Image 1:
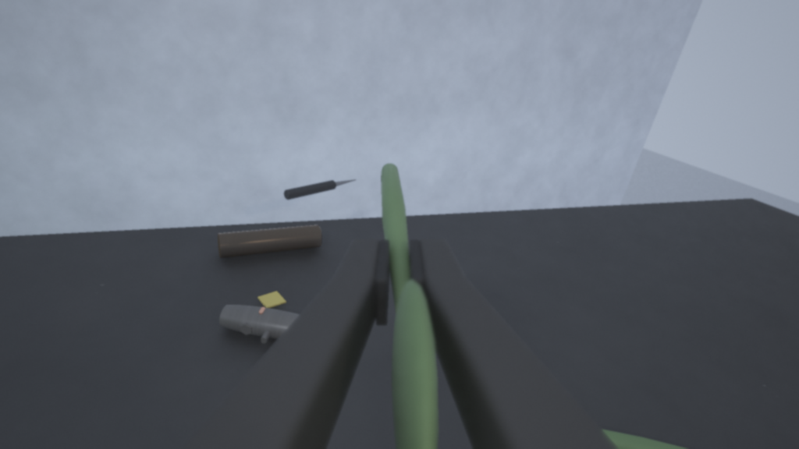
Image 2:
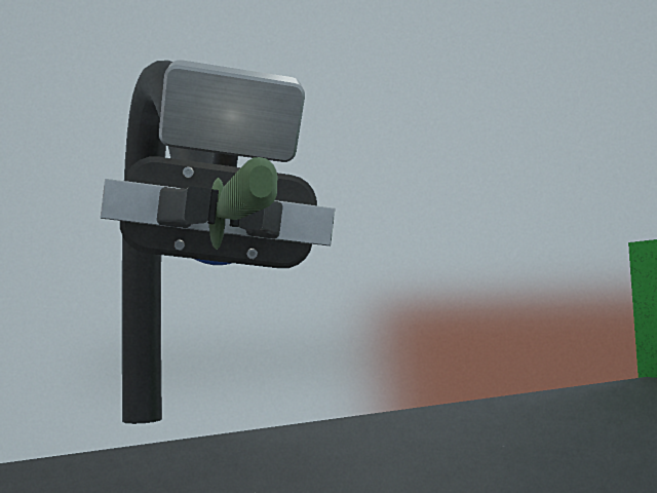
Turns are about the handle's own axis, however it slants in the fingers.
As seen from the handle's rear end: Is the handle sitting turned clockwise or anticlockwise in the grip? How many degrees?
clockwise, 6 degrees
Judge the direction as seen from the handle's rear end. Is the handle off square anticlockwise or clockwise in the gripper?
clockwise
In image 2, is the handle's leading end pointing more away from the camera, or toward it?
toward
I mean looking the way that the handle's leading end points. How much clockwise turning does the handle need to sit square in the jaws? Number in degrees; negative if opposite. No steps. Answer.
-6
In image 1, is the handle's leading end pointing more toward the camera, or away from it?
away
